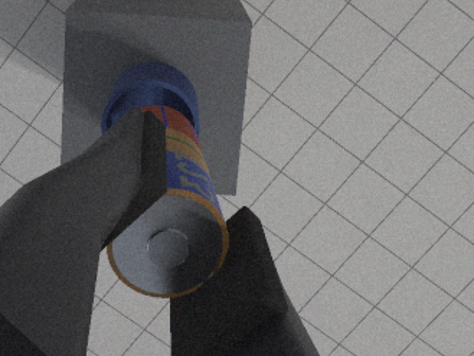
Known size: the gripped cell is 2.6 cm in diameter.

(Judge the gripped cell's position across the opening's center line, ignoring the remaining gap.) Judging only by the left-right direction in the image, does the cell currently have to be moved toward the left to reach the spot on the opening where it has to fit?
Yes
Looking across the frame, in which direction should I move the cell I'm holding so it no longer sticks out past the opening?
To the left.
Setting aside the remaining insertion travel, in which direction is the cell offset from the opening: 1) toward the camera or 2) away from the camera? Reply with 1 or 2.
2
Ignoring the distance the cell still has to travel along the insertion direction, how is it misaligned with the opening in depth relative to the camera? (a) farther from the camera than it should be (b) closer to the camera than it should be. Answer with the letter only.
a
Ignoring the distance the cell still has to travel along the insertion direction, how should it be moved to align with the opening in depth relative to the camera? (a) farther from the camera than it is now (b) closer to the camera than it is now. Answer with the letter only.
b
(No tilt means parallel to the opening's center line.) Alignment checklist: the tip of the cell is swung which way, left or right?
left
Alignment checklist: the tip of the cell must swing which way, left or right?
right
